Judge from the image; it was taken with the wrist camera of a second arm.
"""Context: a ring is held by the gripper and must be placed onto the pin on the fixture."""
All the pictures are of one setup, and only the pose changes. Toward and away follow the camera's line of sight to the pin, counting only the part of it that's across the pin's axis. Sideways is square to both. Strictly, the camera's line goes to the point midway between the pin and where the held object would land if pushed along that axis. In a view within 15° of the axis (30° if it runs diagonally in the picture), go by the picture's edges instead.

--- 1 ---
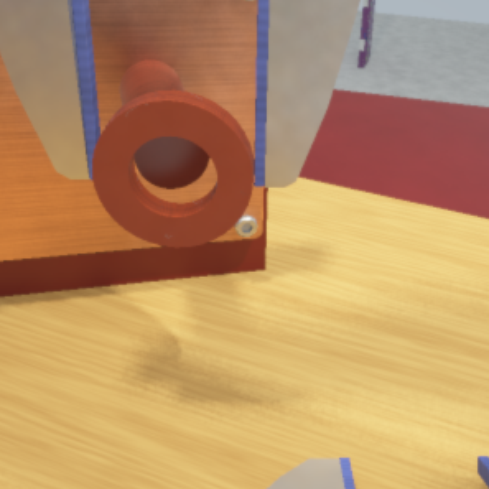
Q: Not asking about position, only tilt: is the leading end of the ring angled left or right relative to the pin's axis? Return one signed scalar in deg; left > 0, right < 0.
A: -15
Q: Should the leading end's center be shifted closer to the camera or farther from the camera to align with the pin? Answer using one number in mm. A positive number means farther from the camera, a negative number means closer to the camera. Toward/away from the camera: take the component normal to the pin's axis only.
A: -0.1
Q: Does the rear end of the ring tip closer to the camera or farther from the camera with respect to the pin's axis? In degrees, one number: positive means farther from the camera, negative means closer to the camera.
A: -4

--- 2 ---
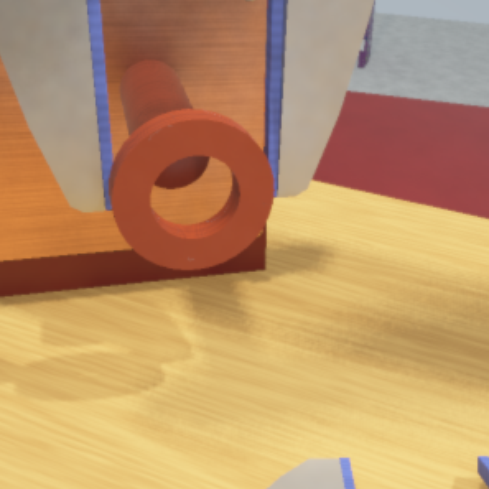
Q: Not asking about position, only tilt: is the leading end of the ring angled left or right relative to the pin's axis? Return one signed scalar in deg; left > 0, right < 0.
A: 3
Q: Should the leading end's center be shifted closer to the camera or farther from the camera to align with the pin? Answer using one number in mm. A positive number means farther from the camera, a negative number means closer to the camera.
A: -2.5
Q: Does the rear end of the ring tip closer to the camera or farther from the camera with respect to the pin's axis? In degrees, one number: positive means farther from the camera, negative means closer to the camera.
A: -1

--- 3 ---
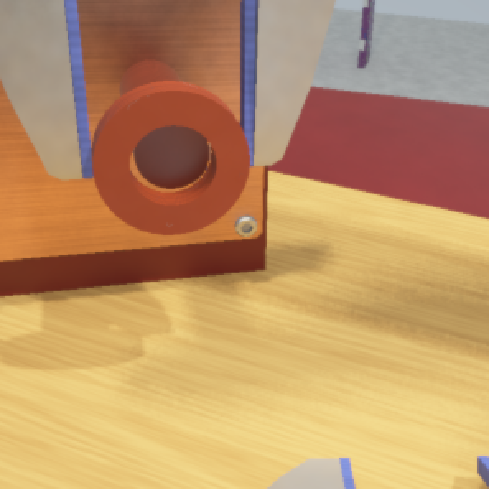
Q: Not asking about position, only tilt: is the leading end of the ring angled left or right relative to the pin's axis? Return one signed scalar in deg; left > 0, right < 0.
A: 0
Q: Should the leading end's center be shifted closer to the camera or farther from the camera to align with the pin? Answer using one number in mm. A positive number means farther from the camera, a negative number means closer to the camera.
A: 0.4
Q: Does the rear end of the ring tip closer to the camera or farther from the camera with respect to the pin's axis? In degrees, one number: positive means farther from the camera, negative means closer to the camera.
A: 0

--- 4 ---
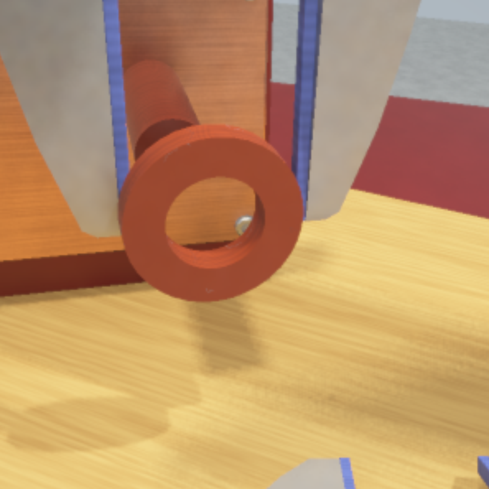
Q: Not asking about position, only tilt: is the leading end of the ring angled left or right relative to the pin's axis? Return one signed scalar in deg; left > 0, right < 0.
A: 3
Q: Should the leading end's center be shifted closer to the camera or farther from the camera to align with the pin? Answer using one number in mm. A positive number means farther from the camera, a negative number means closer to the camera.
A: 0.9
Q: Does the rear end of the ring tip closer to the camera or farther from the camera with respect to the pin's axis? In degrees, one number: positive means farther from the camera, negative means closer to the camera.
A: 1

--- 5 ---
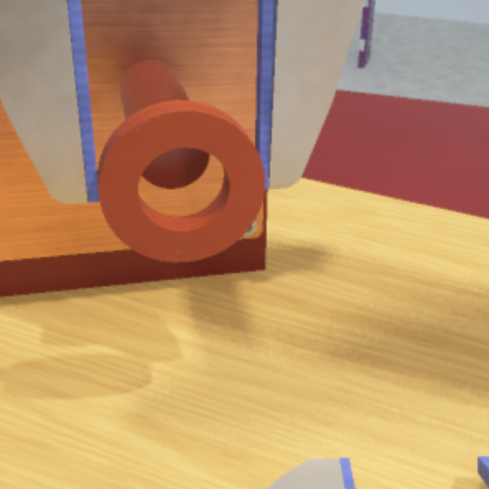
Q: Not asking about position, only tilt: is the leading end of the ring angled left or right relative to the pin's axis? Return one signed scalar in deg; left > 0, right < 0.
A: 0
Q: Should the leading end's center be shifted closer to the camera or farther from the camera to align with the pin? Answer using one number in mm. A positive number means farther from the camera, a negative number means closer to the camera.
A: 0.0
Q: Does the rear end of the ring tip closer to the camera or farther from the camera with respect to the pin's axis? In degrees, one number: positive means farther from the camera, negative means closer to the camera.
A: 0

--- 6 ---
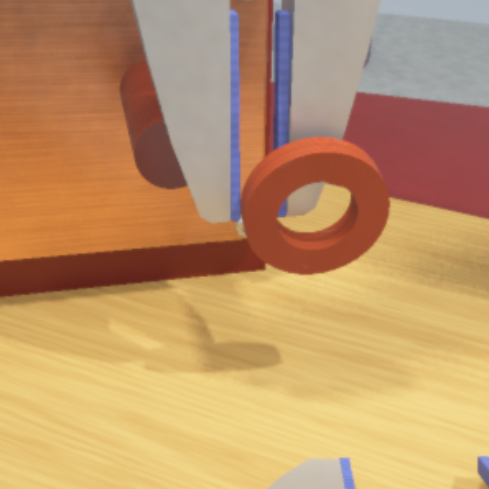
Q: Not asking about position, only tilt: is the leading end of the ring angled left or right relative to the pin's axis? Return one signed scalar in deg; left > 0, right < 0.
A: -7
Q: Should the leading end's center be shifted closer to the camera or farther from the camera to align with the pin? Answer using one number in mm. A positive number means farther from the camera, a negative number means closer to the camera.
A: -21.0
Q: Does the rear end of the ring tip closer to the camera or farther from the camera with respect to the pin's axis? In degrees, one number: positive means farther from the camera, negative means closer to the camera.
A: 6

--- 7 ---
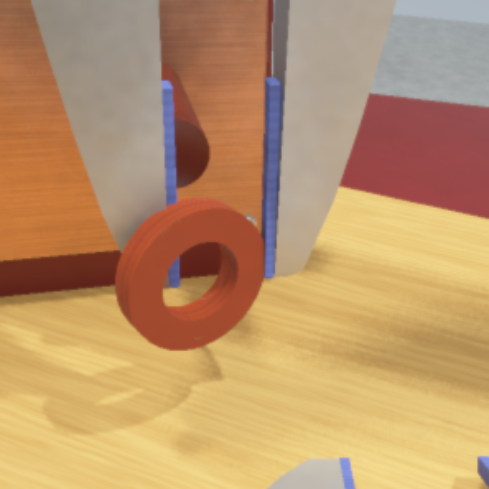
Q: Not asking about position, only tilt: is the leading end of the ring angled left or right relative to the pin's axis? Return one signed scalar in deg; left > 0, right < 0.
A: 21
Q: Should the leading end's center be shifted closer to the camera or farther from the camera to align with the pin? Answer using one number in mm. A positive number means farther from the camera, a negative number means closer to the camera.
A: -19.2

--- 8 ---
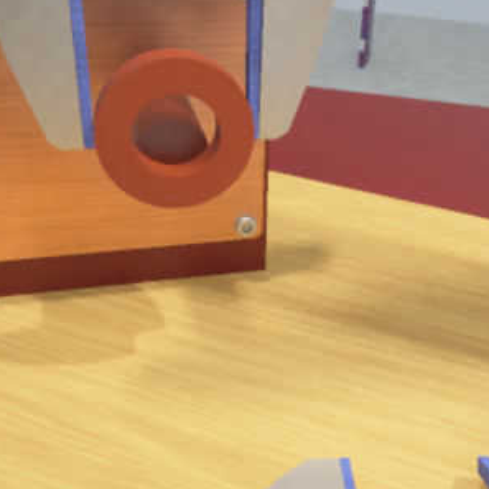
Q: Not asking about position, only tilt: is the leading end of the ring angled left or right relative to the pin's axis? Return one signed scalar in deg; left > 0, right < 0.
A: -1
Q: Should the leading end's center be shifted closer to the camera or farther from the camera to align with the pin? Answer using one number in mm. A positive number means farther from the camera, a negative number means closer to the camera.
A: 6.4
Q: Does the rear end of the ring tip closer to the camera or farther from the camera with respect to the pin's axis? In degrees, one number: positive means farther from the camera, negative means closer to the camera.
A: 0
